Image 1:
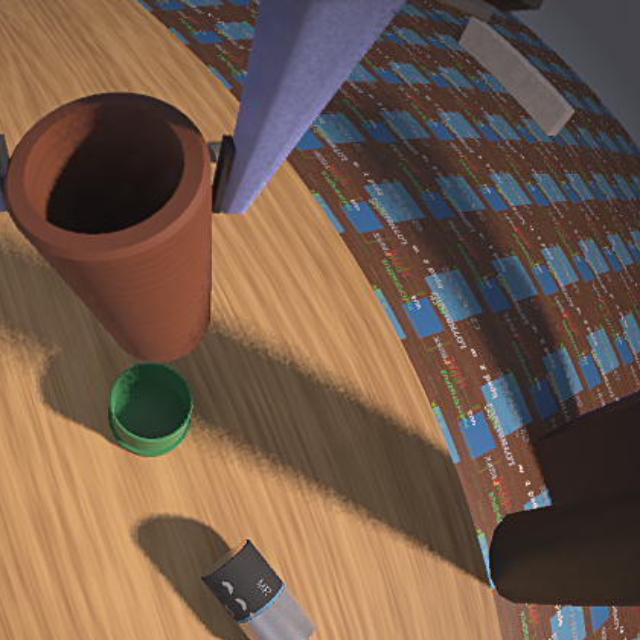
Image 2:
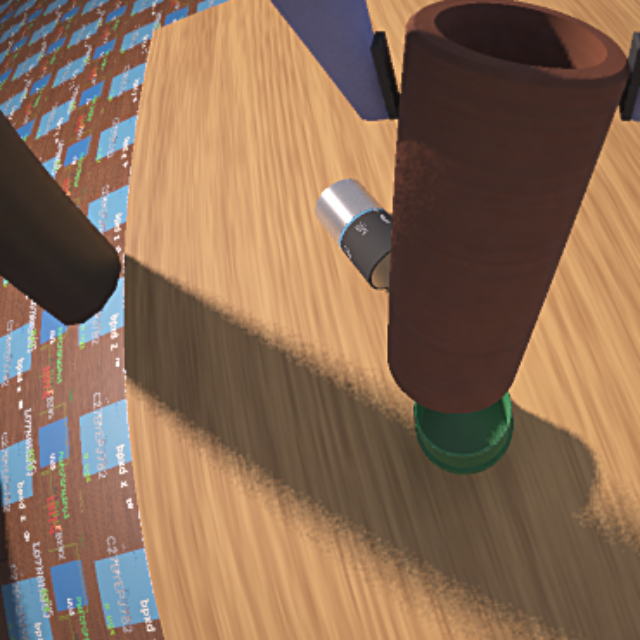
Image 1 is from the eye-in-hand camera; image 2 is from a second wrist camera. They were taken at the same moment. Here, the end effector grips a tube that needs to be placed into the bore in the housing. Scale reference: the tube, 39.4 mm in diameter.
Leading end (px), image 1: (158, 311)
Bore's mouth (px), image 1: (151, 400)
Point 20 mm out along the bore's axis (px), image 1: (152, 387)
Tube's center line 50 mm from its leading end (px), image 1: (140, 261)
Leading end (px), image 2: (453, 356)
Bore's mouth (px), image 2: (462, 408)
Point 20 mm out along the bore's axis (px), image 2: (461, 393)
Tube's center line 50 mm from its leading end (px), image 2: (478, 232)
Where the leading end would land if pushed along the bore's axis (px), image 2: (461, 427)
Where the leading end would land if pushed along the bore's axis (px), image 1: (151, 384)
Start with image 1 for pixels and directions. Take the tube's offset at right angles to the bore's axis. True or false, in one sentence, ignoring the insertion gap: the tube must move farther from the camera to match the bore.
False, it must not move farther from the camera.
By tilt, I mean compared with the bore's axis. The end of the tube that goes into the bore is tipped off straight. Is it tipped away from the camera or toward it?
away
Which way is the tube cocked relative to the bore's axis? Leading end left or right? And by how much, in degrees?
Right, 7 degrees
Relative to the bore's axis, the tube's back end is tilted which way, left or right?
Left
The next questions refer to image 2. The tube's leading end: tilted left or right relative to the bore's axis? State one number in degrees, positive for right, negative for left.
-10
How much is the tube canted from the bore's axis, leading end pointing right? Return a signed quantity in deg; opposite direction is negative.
-10
